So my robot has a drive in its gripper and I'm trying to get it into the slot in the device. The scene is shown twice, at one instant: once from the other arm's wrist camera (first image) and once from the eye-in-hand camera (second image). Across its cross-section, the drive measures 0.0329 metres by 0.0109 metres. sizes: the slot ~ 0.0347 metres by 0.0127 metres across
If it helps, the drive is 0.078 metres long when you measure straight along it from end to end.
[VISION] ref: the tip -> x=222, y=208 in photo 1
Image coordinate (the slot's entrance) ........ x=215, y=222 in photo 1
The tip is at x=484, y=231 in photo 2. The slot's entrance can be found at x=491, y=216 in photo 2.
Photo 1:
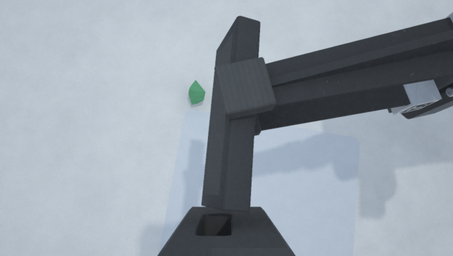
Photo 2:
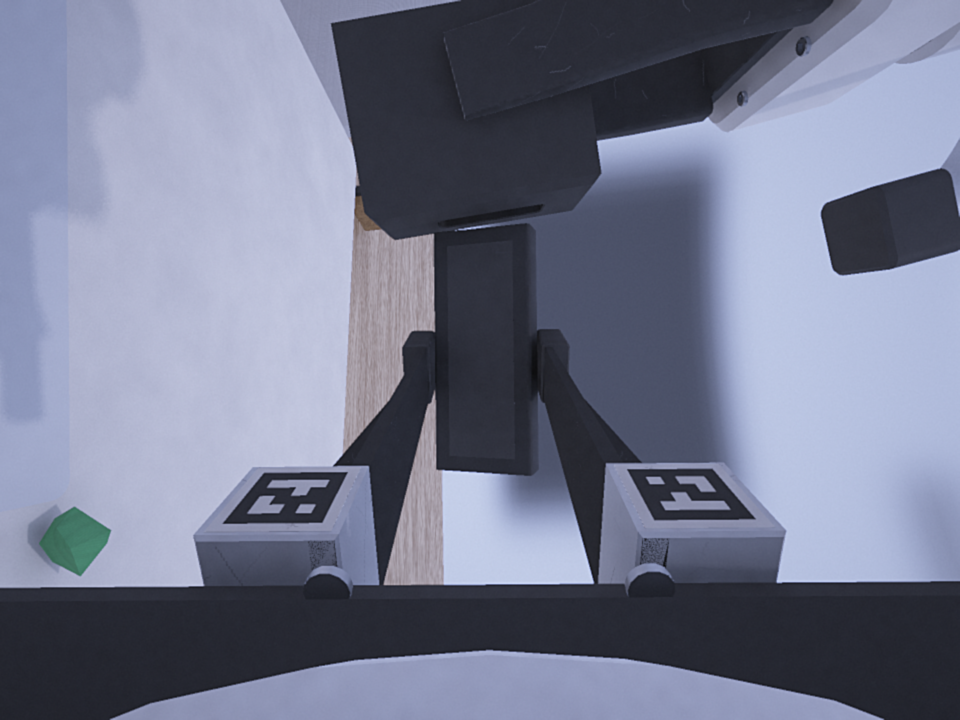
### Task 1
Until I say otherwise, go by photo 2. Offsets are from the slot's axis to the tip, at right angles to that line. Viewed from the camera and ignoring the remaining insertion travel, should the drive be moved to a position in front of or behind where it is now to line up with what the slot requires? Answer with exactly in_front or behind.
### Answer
behind
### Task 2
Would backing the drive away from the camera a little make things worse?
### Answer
No
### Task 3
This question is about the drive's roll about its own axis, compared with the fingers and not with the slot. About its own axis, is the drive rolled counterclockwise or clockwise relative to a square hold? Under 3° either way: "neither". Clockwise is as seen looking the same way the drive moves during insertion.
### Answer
counterclockwise
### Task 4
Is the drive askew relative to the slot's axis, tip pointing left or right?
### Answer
right
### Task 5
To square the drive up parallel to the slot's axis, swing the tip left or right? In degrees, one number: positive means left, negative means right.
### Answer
8
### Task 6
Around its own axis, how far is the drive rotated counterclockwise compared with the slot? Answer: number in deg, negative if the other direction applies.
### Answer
18
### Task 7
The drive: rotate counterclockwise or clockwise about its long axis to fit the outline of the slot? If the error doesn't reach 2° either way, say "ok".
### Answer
clockwise
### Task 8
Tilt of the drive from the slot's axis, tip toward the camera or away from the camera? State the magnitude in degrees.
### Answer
5° away
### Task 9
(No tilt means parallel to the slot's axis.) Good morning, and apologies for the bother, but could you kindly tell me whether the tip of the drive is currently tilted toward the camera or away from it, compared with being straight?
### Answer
Away
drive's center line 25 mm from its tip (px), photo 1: x=227, y=147
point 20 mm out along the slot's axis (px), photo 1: x=215, y=171
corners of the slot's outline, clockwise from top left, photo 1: x=203, y=213, x=231, y=213, x=232, y=235, x=194, y=235
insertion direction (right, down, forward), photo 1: [0.00, 0.99, -0.10]
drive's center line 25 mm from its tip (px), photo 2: x=485, y=307
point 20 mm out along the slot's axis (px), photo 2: x=500, y=276
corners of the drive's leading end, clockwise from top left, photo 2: x=431, y=232, x=529, y=222, x=536, y=231, x=444, y=240
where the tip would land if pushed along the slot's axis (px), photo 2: x=481, y=216
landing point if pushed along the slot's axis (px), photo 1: x=222, y=221
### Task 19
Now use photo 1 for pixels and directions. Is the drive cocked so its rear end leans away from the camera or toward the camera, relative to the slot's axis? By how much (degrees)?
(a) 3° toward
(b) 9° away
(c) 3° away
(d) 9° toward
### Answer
b
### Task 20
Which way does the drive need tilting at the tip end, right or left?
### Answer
Right
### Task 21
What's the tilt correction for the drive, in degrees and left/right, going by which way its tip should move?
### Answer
5° right
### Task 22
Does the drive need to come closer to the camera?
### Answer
Yes.
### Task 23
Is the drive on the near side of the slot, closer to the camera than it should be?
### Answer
No
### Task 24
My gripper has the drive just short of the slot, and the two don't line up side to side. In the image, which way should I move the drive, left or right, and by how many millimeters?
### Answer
Left, 2.9 mm
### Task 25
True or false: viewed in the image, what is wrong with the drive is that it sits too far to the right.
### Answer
True
